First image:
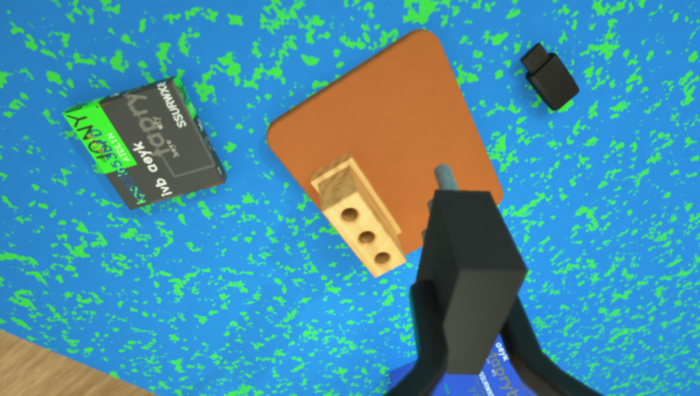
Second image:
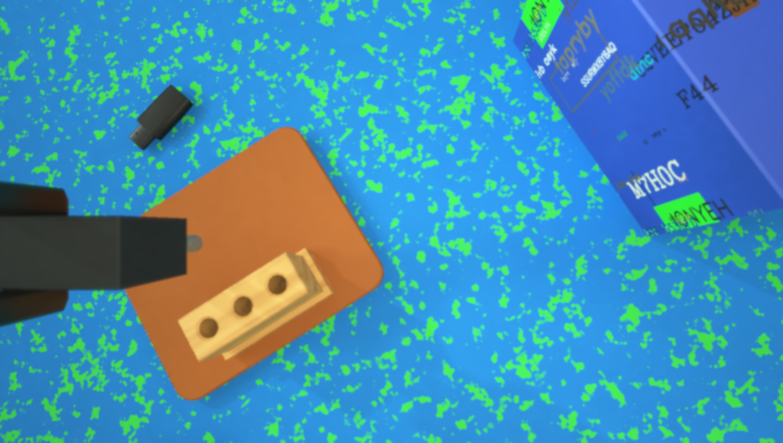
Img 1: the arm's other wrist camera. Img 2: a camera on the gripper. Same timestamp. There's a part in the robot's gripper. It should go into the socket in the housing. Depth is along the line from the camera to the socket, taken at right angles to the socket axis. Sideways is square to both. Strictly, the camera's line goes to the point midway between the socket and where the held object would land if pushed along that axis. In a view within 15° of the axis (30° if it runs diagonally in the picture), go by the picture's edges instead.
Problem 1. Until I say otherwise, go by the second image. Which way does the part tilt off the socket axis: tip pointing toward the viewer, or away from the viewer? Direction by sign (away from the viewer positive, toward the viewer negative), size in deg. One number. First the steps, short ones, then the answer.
Tip at (150, 243)
30 mm back along its center line: (70, 248)
If it were straight, that would be at (59, 229)
The difference has a component of 12.1 px toward the viewer
At about 4.53 px/mm, that's 12.1 / 4.53 = 2.7 mm
Its rear end leans asin(2.7 / 30) = 5° that way, so its tip points away from the viewer
=> 5
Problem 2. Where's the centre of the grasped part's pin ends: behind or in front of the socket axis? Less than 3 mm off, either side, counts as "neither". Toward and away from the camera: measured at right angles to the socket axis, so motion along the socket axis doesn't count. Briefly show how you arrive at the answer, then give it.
The second image: tip at (150, 243), socket at (241, 306)
The first image: tip at (435, 204), socket at (367, 238)
Let g be the gap along the axis, d the offset away from the second image's camera, and s the offset downward in the second image
s ≈ -16.9 mm
In the second image it looks 22.4 mm out along the axis: 0.4 g + 0.91 d + 0.14 s = 22.4
In the first image it looks -4.7 mm out along the axis: 0.64 g - 0.74 d - 0.22 s = -4.7
Solving: g = 12.1 mm, d = 21.9 mm
=> Behind
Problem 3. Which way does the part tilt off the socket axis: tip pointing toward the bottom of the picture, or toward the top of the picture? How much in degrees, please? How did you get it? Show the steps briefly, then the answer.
Tip at (150, 243)
30 mm back along its center line: (70, 248)
If it were straight, that would be at (59, 229)
The difference has a component of 18.7 px toward the bottom of the picture
At about 4.88 px/mm, that's 18.7 / 4.88 = 3.8 mm
Its rear end leans asin(3.8 / 30) = 7° that way, so its tip points toward the top of the picture
=> 7° up
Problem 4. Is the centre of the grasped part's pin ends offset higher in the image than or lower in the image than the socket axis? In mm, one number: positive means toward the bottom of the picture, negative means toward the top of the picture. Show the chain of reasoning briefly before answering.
Tip at (150, 243), socket at (241, 306)
Gap along the axis ≈ 12.2 mm
Pushed straight in, it lands at (175, 246)
Its miss has a component of 57.4 px toward the top of the picture
Scale that way ≈ 3.39 px/mm
Offset = 57.4 / 3.39 = 16.9 mm
=> -16.9
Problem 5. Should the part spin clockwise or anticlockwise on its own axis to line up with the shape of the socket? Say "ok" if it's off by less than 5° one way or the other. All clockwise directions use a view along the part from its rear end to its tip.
Anticlockwise
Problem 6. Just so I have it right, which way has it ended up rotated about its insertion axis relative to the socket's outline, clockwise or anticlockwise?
Clockwise
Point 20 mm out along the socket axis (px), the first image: (378, 278)
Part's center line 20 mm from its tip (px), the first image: (448, 251)
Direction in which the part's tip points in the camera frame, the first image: [0.01, -0.61, 0.79]
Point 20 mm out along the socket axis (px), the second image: (208, 310)
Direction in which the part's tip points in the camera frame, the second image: [0.00, 0.00, 1.00]
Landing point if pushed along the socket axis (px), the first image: (423, 184)
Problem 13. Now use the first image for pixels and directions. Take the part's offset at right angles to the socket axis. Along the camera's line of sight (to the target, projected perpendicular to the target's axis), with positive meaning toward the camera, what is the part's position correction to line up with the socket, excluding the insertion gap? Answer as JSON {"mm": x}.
{"mm": -12.8}
